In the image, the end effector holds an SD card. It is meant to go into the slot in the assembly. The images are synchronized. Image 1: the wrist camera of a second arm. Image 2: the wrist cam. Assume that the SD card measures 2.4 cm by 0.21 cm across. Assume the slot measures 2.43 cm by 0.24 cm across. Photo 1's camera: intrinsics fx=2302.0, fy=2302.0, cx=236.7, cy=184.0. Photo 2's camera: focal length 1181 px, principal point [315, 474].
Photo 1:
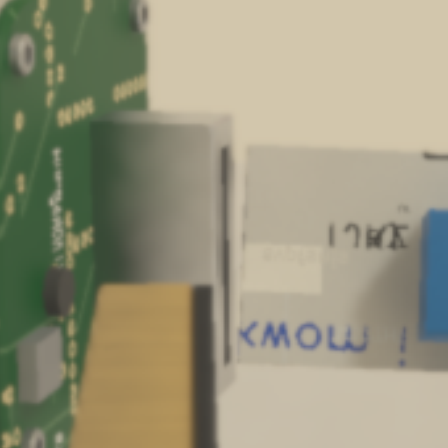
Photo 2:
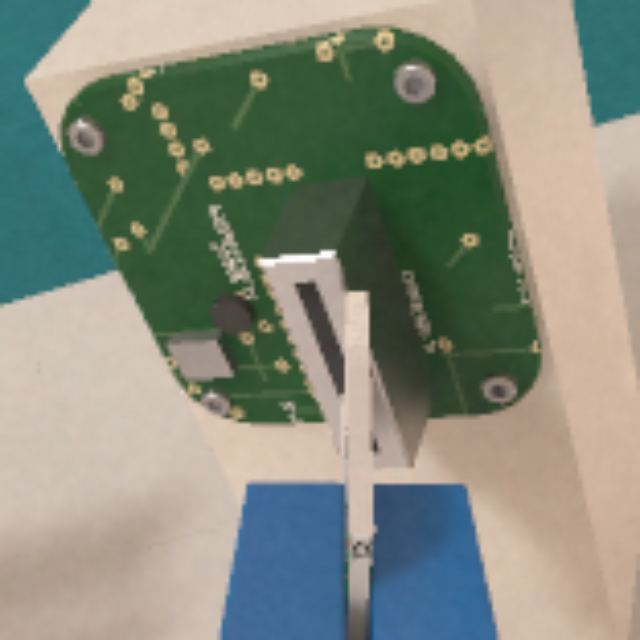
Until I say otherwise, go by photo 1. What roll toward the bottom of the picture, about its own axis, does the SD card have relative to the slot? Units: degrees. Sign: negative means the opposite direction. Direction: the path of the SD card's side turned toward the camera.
-19

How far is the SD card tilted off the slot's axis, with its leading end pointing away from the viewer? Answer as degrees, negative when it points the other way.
-15

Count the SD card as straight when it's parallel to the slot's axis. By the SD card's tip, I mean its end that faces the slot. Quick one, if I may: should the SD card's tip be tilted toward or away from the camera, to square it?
Away

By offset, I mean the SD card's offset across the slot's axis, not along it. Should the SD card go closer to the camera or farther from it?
Closer

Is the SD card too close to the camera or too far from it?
Too far
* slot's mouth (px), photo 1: [225, 256]
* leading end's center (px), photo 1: [242, 253]
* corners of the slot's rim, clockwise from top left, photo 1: [221, 148], [227, 144], [230, 362], [224, 368]
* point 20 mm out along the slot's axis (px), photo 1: [407, 264]
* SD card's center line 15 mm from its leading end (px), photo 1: [379, 259]
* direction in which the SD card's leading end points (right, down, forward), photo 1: [-1.00, -0.04, -0.01]
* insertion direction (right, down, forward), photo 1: [-0.97, -0.03, 0.26]
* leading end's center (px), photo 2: [353, 380]
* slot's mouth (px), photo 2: [339, 372]
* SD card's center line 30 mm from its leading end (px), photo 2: [356, 605]
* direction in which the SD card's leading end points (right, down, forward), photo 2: [0.01, -0.72, 0.69]
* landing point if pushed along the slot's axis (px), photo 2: [356, 372]
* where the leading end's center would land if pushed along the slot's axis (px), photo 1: [230, 253]
